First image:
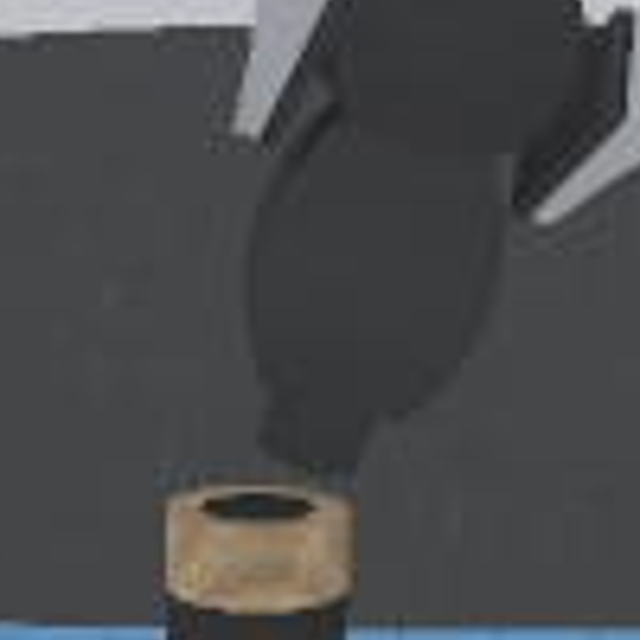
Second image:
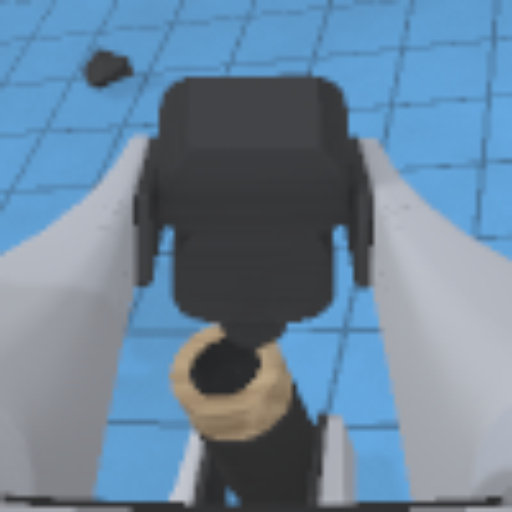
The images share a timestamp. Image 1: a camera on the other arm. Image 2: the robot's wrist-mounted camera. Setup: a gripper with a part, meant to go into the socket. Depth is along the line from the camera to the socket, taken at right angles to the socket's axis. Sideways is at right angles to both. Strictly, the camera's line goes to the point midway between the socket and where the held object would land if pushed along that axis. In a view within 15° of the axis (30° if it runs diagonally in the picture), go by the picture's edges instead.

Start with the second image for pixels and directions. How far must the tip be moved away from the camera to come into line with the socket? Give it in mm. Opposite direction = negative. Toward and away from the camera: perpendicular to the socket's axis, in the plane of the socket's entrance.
-3.4
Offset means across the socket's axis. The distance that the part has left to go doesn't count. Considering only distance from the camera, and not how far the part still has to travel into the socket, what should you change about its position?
Move it closer to the camera
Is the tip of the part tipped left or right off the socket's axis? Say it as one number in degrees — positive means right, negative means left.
-10.1
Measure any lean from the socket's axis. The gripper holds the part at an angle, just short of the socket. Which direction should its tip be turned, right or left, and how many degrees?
Right, 10.1 degrees
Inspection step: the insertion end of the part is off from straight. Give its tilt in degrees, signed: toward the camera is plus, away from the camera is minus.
-15.5°
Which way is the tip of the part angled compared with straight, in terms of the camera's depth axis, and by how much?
Away from the camera, 15.5°
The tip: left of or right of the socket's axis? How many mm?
7.2 mm right
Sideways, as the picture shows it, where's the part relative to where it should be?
Too far right
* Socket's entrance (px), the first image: [257, 506]
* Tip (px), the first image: [306, 454]
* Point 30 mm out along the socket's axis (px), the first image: [260, 198]
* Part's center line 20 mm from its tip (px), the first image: [366, 270]
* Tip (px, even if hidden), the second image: [253, 317]
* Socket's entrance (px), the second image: [224, 366]
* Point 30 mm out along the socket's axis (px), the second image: [165, 246]
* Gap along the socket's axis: 4.0 mm
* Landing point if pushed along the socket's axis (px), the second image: [259, 332]
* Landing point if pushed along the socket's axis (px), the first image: [306, 492]
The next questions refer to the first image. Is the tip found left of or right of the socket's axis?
Right
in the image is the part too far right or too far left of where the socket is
too far right
